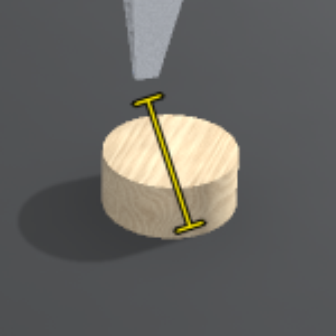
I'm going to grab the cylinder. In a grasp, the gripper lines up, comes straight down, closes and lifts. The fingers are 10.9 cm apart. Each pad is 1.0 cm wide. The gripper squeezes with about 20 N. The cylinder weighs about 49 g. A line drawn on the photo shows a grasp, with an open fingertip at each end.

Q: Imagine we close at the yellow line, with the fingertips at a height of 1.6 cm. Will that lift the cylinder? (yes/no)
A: yes
